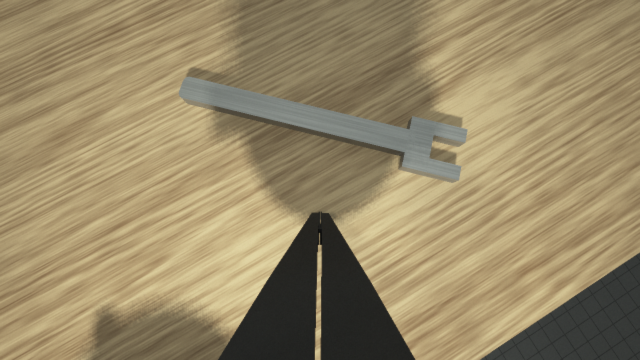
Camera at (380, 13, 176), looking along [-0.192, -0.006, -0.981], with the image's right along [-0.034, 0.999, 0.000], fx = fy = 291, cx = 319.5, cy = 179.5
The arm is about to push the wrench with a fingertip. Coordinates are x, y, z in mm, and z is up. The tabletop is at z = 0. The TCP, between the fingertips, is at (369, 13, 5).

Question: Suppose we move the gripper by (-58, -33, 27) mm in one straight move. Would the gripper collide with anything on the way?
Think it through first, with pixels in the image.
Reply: Path of the gripper's tip: (320, 218) to (261, 104)
Height above the table: 5 mm to 31 mm
Nothing is in the way.
Answer: No
